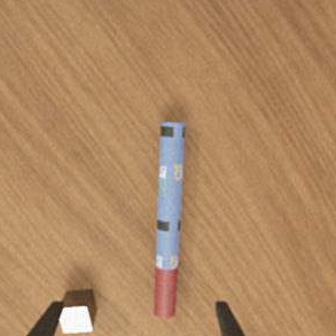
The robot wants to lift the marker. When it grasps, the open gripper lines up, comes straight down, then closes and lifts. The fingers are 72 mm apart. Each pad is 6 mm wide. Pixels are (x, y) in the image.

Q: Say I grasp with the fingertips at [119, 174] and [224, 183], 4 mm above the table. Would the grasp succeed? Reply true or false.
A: true
